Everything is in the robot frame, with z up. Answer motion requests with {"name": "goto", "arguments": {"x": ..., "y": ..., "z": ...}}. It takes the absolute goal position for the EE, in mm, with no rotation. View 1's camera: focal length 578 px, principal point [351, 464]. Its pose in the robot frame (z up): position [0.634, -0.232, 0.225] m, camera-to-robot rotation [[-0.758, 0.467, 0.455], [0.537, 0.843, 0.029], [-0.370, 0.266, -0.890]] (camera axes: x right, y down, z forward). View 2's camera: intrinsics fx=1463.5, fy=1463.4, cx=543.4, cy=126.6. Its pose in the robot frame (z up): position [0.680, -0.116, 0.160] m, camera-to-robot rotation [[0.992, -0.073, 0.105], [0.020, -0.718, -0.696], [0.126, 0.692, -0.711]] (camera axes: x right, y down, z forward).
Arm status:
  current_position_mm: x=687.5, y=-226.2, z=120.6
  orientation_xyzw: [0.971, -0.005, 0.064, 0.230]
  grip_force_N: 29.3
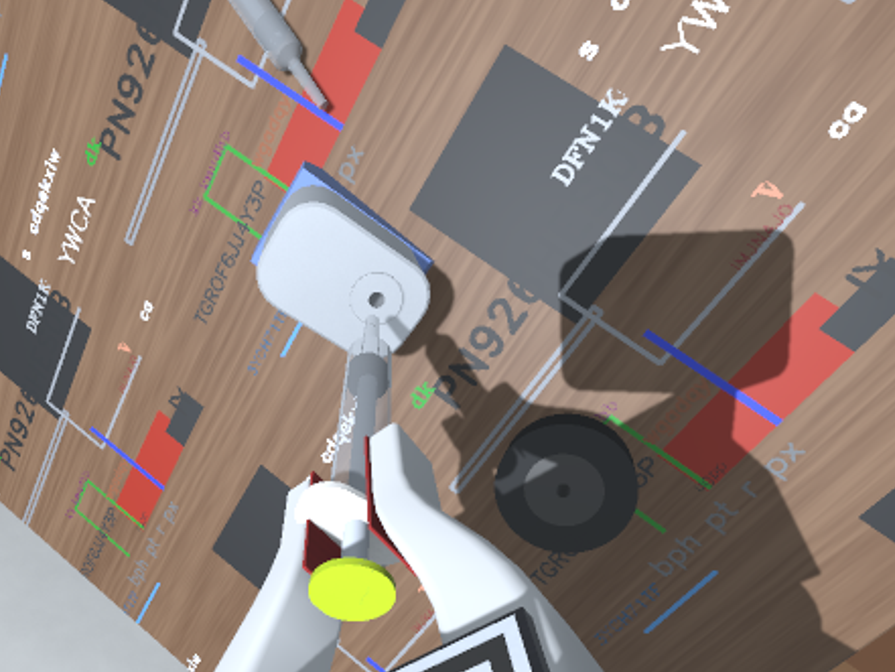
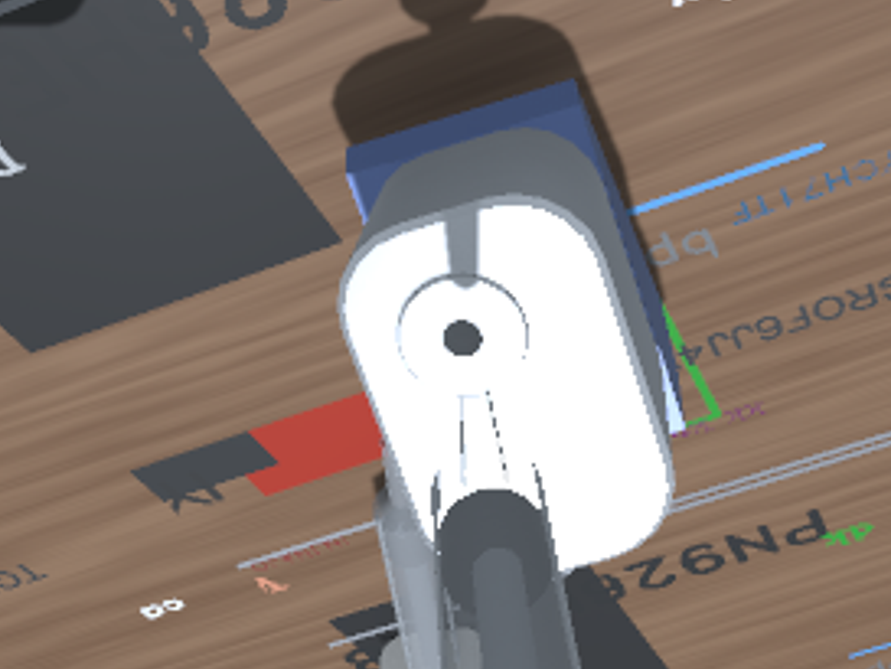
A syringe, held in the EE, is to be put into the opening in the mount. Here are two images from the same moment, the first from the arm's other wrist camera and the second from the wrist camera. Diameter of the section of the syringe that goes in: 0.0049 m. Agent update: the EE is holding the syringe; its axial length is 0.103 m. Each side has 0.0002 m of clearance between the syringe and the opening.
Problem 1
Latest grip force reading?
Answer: 29.3 N
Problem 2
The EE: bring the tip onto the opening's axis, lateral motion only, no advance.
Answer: {"name": "goto", "arguments": {"x": 684.8, "y": -225.6, "z": 119.8}}
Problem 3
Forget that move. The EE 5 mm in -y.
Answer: {"name": "goto", "arguments": {"x": 687.5, "y": -231.2, "z": 120.6}}
